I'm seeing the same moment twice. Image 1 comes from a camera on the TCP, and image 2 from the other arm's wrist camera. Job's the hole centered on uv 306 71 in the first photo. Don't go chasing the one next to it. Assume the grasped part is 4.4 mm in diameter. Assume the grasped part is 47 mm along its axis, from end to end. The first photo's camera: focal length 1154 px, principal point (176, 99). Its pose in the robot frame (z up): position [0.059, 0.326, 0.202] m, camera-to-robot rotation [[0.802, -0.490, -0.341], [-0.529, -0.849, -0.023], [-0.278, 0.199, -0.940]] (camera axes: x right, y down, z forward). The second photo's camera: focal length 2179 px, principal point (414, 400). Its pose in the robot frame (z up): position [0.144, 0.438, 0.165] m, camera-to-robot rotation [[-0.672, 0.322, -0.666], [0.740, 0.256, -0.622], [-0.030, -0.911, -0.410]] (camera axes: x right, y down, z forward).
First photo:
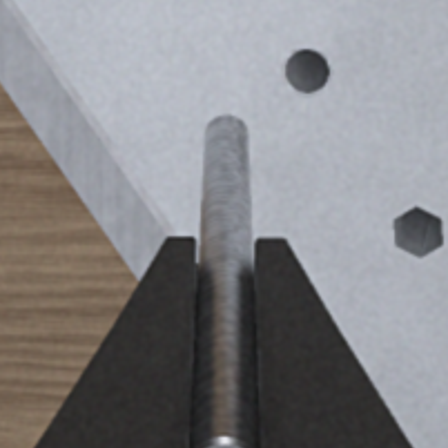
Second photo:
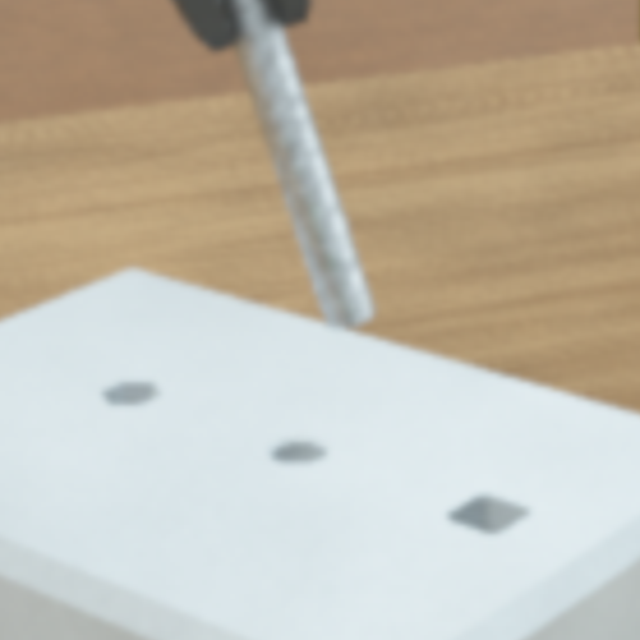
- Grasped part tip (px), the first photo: (226, 134)
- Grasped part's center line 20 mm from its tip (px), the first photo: (226, 238)
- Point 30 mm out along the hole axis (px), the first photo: (240, 139)
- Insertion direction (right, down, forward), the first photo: [0.28, -0.20, 0.94]
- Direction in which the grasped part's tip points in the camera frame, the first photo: [0.04, -0.40, 0.92]
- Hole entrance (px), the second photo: (298, 449)
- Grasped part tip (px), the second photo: (353, 321)
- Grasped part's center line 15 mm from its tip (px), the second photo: (296, 153)
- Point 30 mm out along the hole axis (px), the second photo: (278, 103)
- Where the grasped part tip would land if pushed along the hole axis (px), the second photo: (357, 416)
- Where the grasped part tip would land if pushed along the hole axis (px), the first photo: (246, 114)
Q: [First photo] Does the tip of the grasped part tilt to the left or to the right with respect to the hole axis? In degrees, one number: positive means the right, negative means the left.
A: -13.4
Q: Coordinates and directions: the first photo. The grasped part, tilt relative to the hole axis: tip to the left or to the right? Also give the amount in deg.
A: Left, 13.4°
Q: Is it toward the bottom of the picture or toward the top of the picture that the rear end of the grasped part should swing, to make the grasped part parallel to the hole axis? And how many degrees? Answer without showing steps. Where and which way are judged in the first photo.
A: Up, 11.4°
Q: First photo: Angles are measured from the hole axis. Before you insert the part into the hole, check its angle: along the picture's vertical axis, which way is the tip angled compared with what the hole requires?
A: Up
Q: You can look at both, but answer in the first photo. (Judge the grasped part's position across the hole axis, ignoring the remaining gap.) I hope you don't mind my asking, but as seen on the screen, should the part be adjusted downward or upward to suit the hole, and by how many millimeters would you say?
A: Upward, 4.9 mm
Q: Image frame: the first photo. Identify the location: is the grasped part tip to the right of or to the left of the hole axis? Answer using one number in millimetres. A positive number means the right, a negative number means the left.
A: -6.2
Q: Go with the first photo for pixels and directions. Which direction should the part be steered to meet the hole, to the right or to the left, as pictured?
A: It should be steered to the right.
